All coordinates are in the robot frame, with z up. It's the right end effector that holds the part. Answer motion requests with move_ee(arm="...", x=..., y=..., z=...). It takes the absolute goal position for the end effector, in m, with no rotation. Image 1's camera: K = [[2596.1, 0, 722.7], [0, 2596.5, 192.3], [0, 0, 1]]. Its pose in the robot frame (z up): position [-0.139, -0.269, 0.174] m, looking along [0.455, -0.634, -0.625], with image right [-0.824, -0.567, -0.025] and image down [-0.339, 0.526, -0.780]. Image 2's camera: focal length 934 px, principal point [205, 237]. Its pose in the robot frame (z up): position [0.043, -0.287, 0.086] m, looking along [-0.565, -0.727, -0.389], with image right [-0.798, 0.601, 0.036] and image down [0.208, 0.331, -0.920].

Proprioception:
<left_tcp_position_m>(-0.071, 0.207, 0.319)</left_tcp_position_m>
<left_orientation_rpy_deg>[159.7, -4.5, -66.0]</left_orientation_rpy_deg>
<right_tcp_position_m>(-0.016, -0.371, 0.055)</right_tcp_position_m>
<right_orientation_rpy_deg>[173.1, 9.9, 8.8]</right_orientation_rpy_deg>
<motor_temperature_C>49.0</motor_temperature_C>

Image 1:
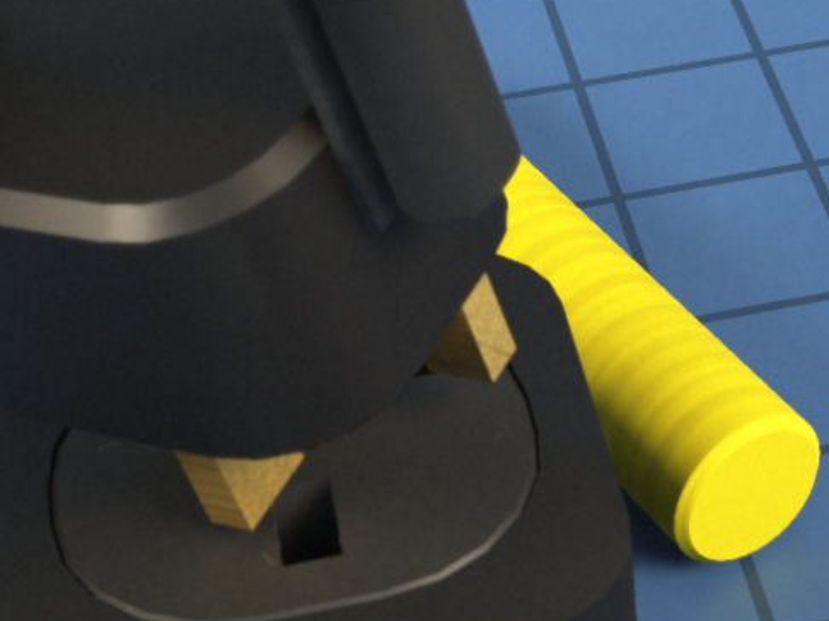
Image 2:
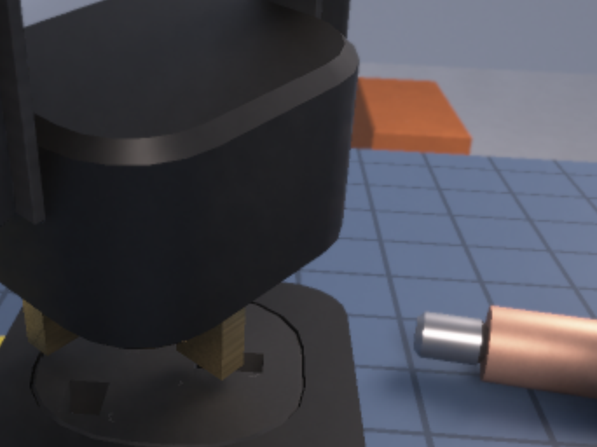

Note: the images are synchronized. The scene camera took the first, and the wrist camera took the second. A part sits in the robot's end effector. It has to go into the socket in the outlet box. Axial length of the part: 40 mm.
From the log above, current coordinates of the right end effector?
(-0.016, -0.371, 0.055)
